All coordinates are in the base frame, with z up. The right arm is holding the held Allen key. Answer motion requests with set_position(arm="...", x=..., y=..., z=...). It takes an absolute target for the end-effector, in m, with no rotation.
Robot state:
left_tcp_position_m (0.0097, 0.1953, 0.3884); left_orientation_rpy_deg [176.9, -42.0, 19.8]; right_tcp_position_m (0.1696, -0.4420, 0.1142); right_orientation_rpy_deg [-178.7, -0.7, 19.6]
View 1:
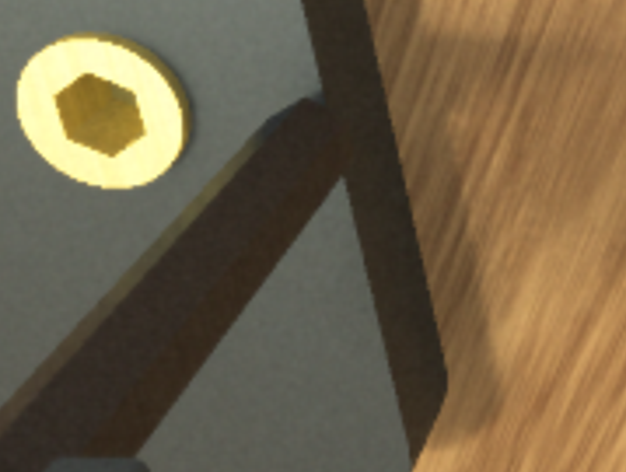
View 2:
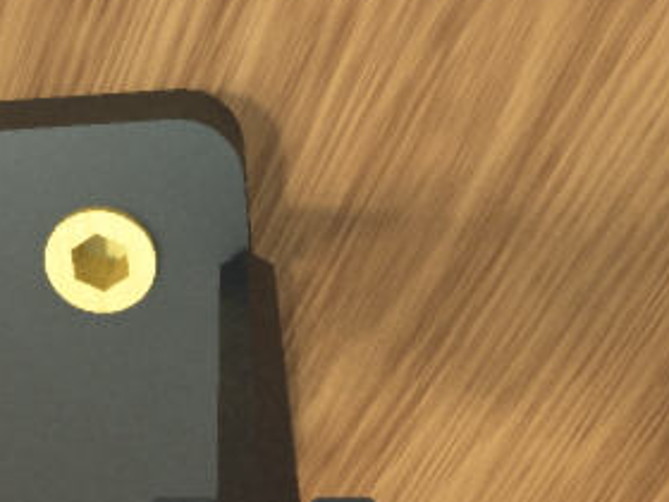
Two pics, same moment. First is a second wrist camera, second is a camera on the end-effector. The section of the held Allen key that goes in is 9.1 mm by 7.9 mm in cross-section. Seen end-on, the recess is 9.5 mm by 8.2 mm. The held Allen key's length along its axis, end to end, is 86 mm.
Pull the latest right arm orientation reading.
[-178.7, -0.7, 19.6]
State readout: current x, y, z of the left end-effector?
(0.0097, 0.1953, 0.3884)
